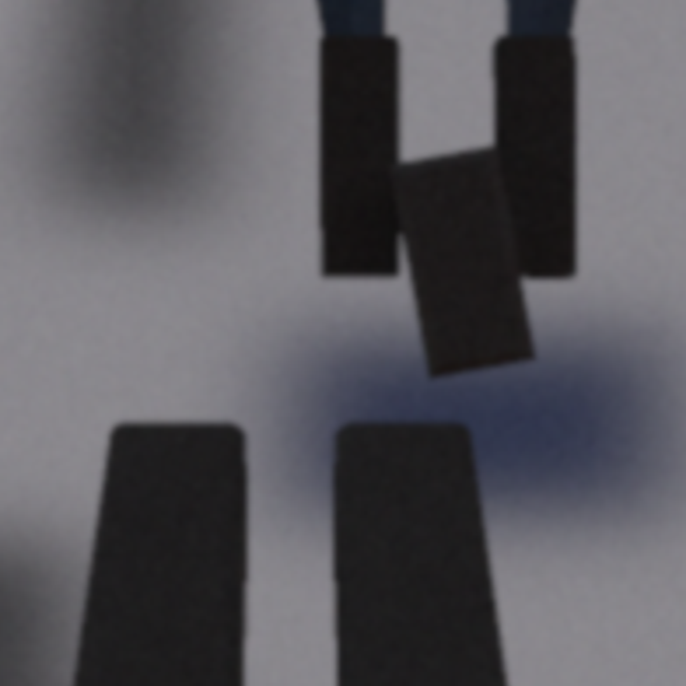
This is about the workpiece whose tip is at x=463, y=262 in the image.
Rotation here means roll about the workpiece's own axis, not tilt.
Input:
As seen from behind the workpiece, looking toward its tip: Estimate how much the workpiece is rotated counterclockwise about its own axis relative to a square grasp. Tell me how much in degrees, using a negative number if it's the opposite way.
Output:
-11
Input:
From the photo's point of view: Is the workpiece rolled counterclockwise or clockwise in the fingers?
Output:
counterclockwise
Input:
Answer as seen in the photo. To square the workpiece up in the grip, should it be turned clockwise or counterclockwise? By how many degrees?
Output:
clockwise, 11 degrees
